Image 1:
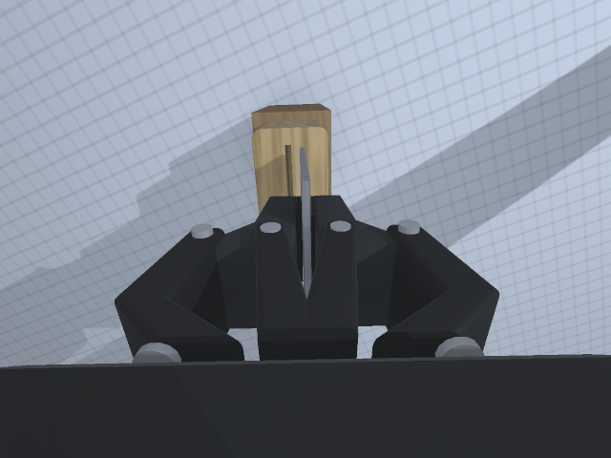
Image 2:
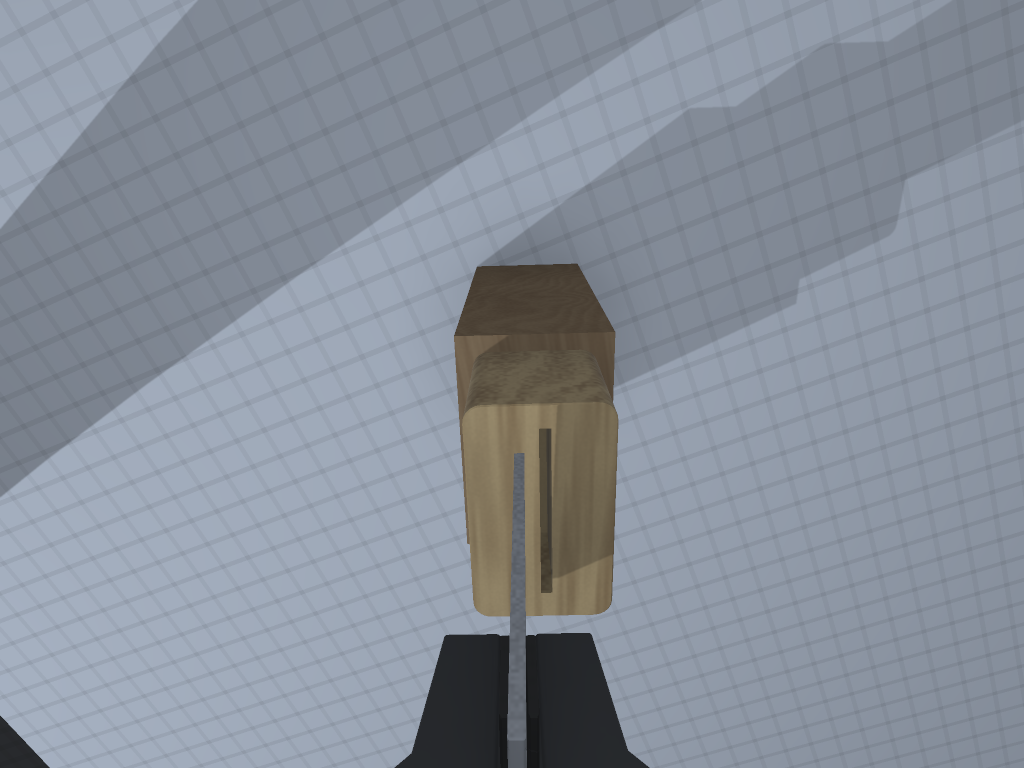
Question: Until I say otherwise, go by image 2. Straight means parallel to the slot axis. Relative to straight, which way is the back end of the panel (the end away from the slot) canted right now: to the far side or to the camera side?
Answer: Far side
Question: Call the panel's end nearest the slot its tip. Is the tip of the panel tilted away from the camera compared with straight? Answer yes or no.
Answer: no
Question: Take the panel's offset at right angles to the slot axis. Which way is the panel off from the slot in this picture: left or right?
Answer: left
